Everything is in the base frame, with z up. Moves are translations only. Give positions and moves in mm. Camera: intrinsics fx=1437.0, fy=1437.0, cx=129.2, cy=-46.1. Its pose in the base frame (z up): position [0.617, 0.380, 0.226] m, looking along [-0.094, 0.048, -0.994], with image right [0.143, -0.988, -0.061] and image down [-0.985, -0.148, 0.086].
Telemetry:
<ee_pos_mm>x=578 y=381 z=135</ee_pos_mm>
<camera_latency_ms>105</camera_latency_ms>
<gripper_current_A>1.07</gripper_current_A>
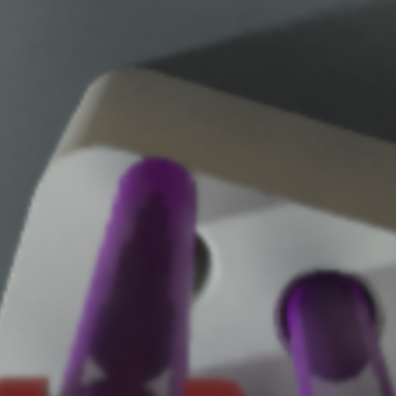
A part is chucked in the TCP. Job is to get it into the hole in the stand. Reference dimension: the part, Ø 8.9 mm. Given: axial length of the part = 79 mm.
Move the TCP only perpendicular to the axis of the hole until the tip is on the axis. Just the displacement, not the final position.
x=-8 y=-2 z=0
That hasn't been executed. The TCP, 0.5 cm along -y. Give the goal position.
x=578 y=376 z=135
